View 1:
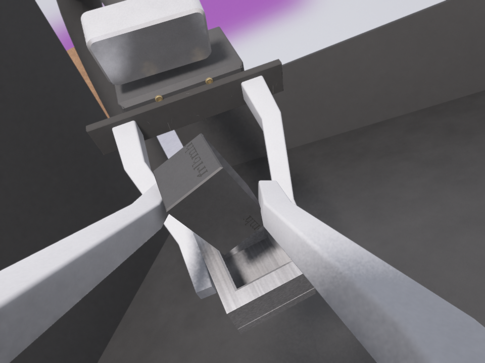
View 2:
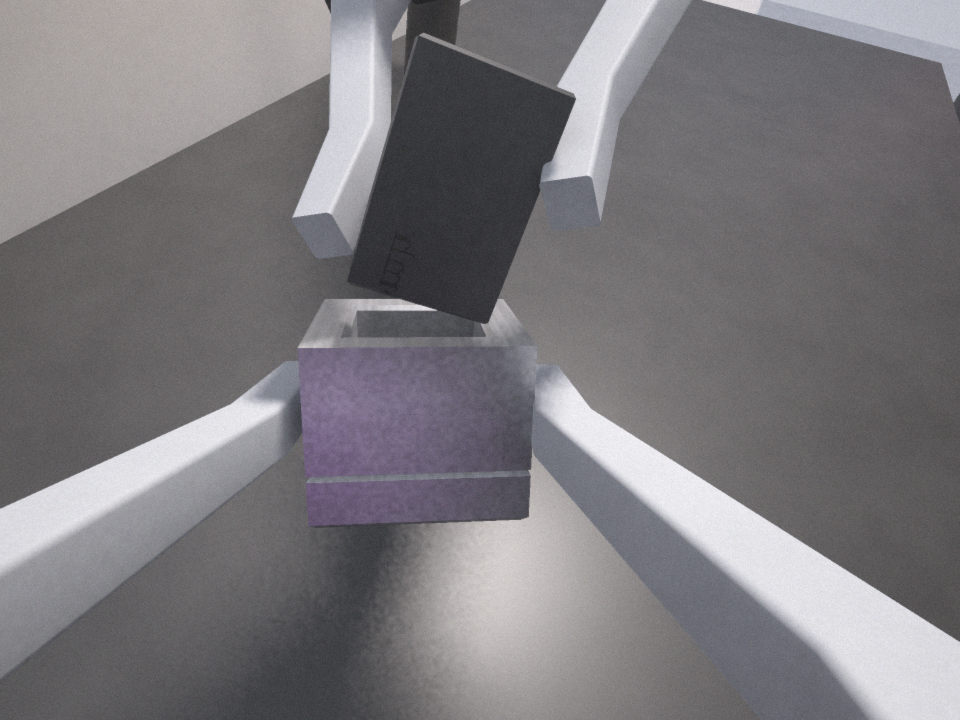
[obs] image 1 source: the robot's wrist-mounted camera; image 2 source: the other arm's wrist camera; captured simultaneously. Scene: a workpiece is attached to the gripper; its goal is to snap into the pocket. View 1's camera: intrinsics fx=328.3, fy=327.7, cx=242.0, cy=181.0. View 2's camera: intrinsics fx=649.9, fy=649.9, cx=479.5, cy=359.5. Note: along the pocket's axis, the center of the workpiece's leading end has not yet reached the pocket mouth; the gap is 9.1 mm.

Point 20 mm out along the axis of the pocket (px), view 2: [416, 212]
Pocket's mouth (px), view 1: [250, 248]
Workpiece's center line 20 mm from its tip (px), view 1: [210, 193]
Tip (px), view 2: [417, 281]
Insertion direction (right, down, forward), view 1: [0.16, 0.60, 0.78]
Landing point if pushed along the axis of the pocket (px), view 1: [240, 229]
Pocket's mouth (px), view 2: [417, 319]

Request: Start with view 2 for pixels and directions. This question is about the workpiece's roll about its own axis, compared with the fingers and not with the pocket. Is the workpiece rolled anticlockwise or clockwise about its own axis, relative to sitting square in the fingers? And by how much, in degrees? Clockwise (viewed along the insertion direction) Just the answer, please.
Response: 24.9 degrees anticlockwise
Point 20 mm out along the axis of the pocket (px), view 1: [243, 224]

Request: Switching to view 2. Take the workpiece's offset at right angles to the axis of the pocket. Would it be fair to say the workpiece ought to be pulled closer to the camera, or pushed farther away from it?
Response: pushed

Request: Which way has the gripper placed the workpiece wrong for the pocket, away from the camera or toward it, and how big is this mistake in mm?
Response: Toward the camera, 10.5 mm.

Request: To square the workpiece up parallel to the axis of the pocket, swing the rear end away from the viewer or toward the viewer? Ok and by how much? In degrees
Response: 8.6 degrees away

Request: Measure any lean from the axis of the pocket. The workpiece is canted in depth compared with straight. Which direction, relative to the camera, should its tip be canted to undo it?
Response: Toward the camera
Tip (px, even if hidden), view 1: [237, 218]
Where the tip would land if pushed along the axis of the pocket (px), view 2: [417, 333]
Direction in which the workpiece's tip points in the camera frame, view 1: [0.48, 0.54, 0.69]

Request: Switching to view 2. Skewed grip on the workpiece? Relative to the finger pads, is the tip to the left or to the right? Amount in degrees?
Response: 29.2 degrees left

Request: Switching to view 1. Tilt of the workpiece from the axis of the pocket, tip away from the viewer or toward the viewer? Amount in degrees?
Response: 5.9 degrees toward

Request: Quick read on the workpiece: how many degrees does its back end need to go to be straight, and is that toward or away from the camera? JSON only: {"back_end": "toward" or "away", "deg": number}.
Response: {"back_end": "toward", "deg": 5.9}

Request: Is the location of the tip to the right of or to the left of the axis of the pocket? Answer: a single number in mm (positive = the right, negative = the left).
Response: -1.5

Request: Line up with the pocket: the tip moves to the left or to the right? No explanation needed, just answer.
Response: Right
